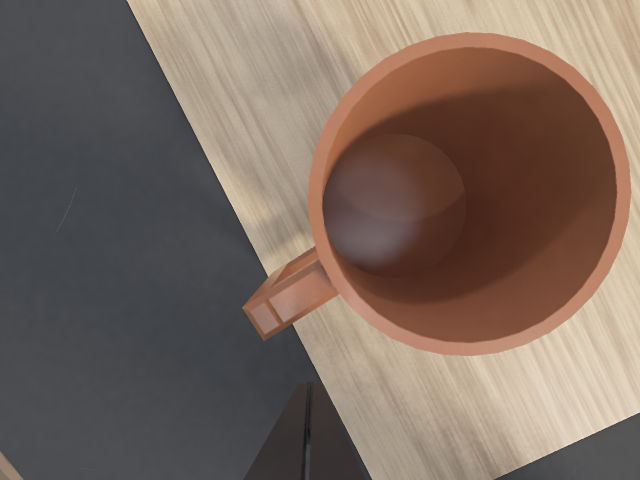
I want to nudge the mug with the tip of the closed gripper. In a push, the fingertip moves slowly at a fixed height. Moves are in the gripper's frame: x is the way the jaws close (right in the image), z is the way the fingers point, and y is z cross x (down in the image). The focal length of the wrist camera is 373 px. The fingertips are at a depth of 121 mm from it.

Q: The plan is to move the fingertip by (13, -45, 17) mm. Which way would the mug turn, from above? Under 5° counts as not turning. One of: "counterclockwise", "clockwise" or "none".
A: clockwise

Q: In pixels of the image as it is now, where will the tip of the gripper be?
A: (351, 242)

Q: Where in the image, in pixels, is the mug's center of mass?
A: (400, 212)

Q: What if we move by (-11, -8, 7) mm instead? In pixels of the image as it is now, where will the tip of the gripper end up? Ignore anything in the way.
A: (279, 354)

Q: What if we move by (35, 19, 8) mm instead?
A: (409, 412)
